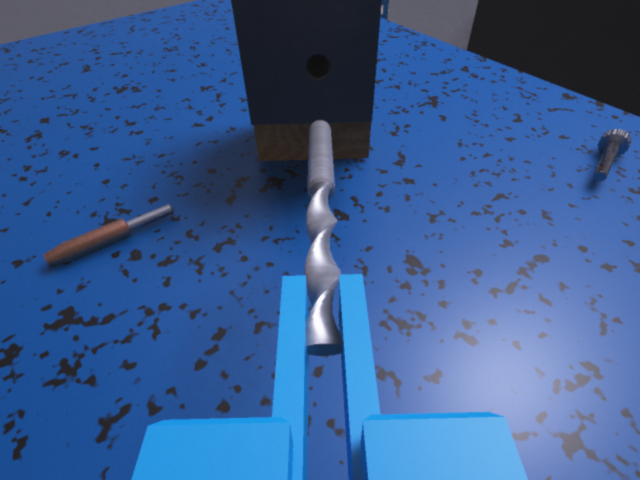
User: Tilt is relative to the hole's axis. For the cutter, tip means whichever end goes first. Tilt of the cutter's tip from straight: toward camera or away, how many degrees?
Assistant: Away, 9°
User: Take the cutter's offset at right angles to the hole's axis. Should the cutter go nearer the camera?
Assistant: Yes
